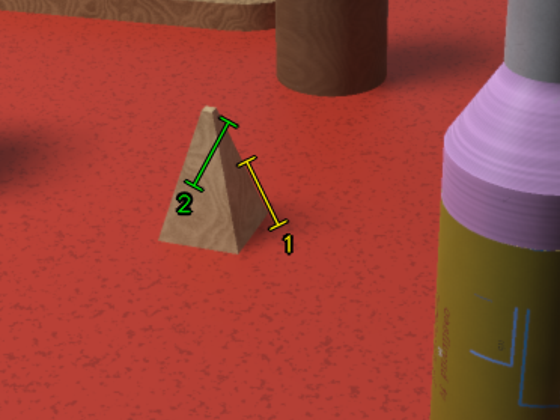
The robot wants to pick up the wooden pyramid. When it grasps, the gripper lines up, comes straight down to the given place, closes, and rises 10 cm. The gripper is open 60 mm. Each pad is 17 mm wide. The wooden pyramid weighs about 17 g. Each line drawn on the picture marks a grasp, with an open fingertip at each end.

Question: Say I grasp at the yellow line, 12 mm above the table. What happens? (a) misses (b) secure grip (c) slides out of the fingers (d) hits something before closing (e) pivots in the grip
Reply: c
